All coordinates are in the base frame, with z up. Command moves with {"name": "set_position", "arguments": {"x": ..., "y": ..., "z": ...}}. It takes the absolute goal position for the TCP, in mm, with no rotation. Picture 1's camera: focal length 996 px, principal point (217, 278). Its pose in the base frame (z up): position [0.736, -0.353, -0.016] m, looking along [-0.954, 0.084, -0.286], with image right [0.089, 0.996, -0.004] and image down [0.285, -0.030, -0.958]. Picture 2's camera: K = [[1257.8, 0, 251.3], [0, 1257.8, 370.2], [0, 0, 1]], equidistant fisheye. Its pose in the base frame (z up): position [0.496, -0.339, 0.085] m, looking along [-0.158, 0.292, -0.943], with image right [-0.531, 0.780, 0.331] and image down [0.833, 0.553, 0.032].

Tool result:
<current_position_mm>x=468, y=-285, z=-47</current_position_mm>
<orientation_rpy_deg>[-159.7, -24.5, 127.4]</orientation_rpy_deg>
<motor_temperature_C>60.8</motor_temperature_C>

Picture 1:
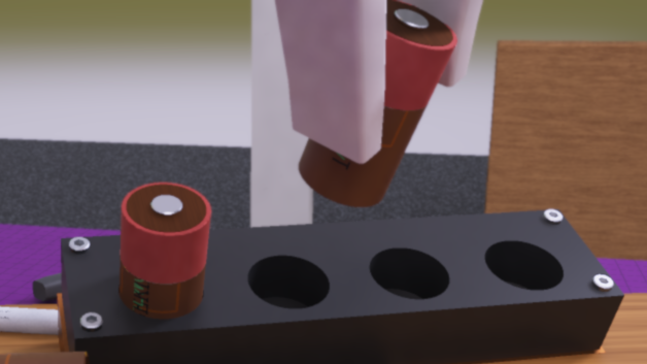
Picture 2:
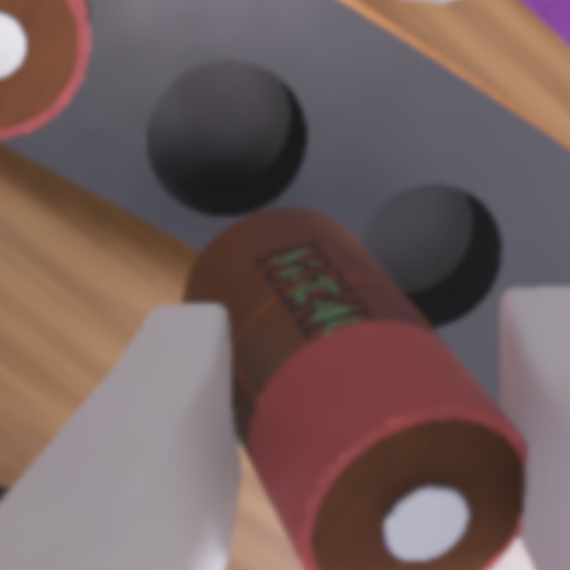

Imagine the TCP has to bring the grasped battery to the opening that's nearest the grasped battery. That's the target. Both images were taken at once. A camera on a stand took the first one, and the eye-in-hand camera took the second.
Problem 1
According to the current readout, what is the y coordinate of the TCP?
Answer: -285 mm
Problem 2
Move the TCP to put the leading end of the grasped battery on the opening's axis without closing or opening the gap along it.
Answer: {"name": "set_position", "arguments": {"x": 461, "y": -293, "z": -43}}
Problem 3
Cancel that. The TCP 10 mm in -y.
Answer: {"name": "set_position", "arguments": {"x": 468, "y": -295, "z": -47}}
